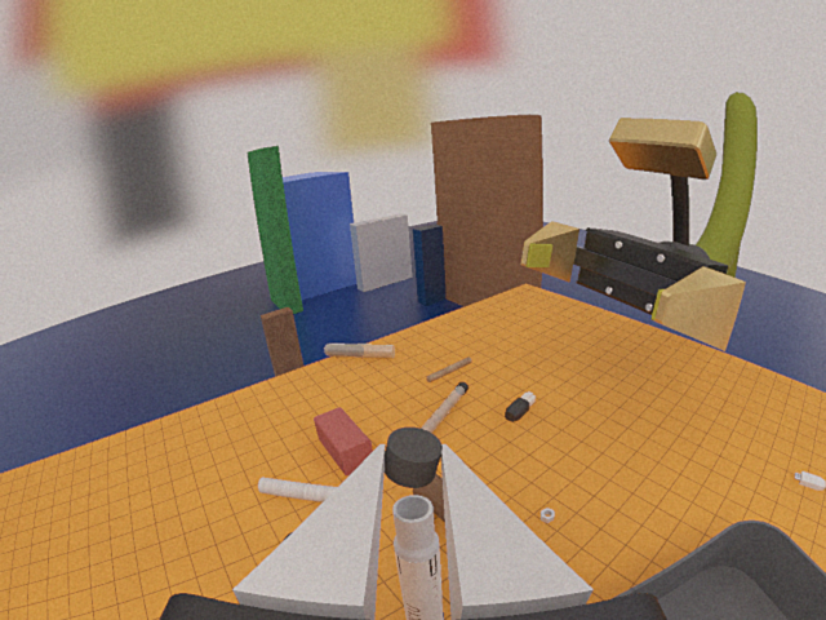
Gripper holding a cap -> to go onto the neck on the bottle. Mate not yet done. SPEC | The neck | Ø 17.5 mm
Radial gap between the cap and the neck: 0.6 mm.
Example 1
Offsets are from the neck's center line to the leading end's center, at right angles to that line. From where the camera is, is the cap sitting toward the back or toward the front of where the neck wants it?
back
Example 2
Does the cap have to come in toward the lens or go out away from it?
in
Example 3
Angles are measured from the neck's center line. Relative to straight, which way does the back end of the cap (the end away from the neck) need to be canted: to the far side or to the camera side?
Far side
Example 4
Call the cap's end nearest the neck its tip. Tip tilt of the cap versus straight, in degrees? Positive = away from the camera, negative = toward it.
+4.2°
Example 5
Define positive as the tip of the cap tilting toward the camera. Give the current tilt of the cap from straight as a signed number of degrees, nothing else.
-4.2
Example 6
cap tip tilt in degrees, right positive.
-13.2
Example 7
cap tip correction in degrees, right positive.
13.2
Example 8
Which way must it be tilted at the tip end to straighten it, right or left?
right
